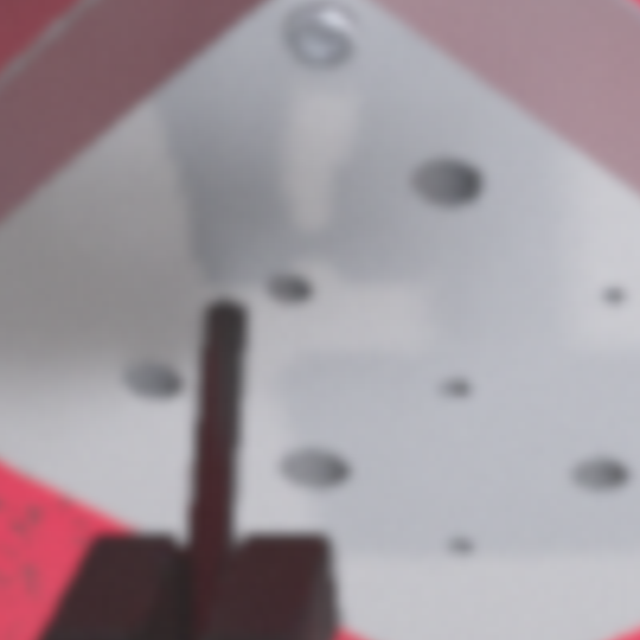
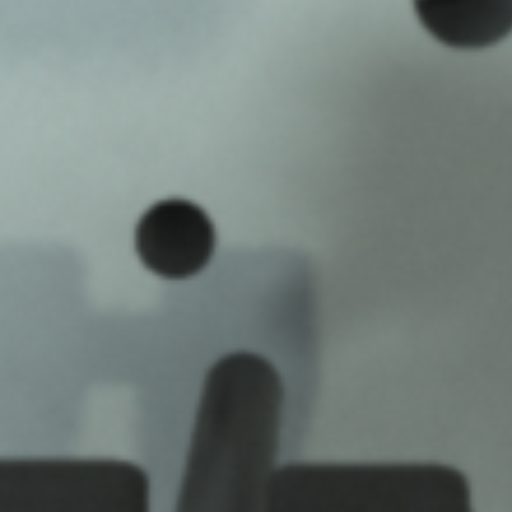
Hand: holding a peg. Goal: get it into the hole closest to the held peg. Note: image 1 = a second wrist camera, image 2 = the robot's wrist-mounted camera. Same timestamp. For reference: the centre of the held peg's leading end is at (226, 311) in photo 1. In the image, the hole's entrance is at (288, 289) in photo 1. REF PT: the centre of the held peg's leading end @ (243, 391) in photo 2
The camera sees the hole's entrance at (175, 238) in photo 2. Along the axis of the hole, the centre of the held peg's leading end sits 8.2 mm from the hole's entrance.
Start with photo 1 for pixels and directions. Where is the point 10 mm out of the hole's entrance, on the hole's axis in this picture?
(279, 367)

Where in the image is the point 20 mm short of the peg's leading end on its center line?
(214, 483)

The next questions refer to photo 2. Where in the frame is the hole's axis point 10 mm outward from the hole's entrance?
(169, 279)

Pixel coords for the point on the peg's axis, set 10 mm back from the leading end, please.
(234, 445)

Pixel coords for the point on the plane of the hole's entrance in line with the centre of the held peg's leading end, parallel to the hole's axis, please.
(243, 350)

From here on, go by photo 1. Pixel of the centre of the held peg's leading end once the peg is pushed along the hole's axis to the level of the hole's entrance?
(236, 247)

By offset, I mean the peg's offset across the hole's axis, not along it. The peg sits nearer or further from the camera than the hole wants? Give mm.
Nearer, 5.6 mm.

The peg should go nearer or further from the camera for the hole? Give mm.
Further, 5.6 mm.

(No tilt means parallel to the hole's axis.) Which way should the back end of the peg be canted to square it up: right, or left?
It should be canted left.

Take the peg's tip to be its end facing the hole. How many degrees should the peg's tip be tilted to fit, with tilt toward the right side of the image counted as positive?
3°

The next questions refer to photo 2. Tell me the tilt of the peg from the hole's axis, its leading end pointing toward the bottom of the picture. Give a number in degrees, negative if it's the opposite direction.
1

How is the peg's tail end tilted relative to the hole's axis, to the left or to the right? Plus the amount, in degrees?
3° left

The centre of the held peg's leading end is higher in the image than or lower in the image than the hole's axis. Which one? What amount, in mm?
7.0 mm lower
